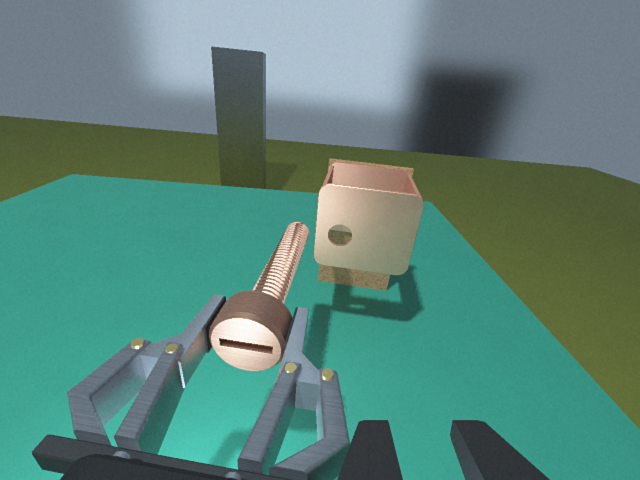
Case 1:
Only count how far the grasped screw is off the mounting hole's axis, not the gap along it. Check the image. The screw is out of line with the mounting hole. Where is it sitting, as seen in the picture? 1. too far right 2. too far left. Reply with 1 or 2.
2
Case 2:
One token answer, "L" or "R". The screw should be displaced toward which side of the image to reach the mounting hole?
R
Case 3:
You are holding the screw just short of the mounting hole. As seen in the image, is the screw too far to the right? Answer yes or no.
No
